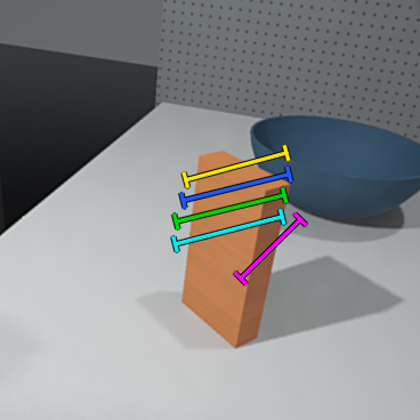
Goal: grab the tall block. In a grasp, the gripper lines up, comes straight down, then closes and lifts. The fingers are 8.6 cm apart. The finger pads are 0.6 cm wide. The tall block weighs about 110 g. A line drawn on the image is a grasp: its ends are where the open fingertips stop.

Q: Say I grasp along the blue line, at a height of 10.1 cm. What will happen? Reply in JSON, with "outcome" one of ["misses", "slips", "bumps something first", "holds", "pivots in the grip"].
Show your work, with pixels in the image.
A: Open fingertips: [183, 200] and [289, 174]
Way in: clear.
The fingers overlap it by 1.1 cm from their tips.
Width at the pads: 1.9 cm
Once gripped, the pads press on it head-on.
Weight: about 110 g
Center of mass: [229, 250], 0.1 cm horizontally from the middle of where it's gripped
The pads can hold that.
Answer: {"outcome": "holds"}
